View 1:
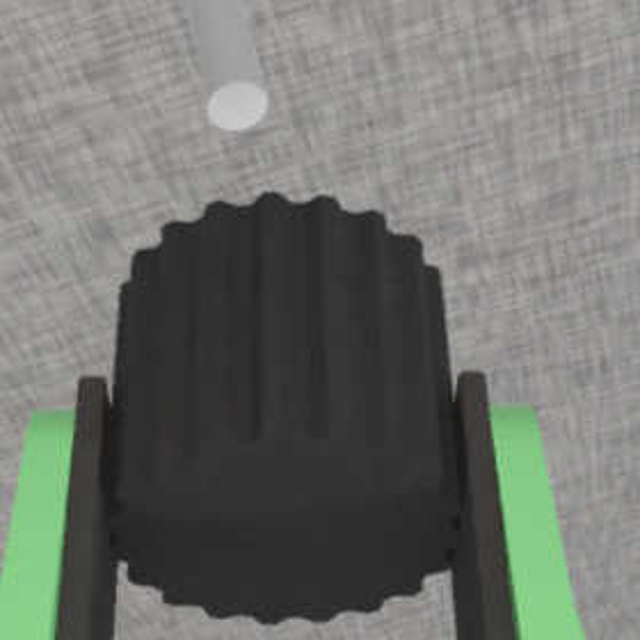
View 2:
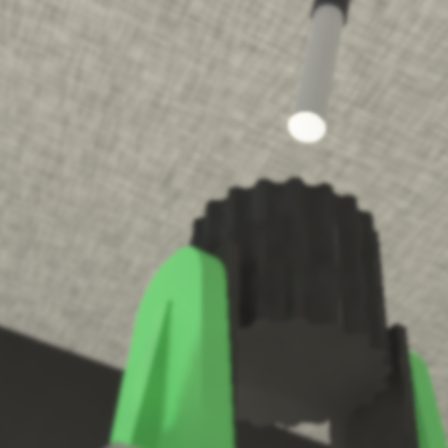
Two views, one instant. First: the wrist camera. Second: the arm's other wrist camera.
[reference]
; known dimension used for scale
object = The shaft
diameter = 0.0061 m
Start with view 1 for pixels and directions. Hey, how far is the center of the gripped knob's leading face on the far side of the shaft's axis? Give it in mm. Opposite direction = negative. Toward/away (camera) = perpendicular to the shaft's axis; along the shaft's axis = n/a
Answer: 0.1
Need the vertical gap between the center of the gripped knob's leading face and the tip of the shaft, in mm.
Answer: 27.4
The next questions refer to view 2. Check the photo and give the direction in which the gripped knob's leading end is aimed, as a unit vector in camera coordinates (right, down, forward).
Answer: [-0.01, -0.80, 0.60]
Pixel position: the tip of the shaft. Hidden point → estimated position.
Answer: (307, 127)
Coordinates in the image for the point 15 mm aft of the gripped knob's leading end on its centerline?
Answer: (285, 323)
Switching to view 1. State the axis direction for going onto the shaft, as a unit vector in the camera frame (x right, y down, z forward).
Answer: [-0.16, -0.76, 0.63]
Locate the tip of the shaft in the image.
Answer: (237, 106)
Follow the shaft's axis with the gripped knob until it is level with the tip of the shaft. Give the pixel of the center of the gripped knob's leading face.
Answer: (238, 107)
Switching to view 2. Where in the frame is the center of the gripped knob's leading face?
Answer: (284, 242)
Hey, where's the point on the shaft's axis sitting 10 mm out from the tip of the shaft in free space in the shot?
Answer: (299, 166)
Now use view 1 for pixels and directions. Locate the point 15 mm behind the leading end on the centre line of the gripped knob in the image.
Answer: (283, 445)
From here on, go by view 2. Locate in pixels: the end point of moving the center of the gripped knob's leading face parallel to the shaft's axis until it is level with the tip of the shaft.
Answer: (307, 126)
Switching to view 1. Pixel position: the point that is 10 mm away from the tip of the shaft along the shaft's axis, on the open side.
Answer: (252, 173)
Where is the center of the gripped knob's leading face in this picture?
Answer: (282, 306)
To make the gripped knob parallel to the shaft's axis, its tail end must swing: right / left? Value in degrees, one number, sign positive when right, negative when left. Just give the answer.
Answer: 9
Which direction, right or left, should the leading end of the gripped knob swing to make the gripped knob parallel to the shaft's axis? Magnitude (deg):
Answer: 9° left
